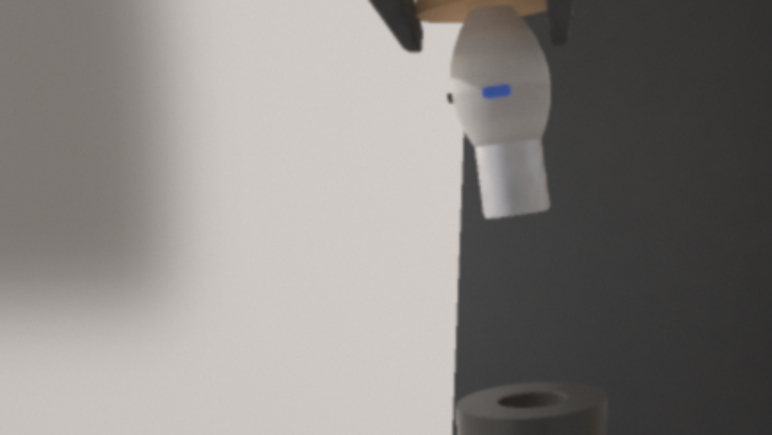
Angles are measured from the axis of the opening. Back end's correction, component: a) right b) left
a
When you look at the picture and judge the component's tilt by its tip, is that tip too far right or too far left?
The tip is too far right.
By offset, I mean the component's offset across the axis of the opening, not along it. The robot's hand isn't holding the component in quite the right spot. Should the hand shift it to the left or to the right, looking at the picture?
It should shift it to the right.
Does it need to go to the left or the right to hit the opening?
right
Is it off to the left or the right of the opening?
left
